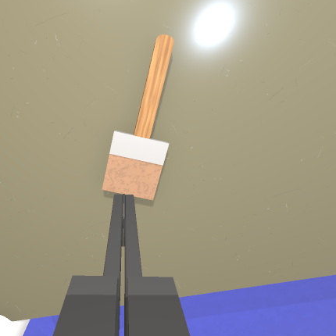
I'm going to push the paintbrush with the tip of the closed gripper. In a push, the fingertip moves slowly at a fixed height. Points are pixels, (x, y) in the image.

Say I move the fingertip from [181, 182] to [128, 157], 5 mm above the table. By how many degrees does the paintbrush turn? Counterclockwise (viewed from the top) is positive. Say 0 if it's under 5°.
-22
